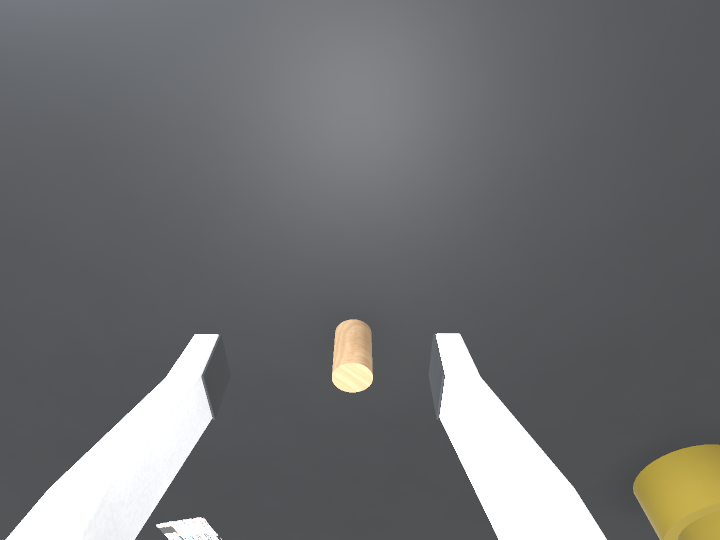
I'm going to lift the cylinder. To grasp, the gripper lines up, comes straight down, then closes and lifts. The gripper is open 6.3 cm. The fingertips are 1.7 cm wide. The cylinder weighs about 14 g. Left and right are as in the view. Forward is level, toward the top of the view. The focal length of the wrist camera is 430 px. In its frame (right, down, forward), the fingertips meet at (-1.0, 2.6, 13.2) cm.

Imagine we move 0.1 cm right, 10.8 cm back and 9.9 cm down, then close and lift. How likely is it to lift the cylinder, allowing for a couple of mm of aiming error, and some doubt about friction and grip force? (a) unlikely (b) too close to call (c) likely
b
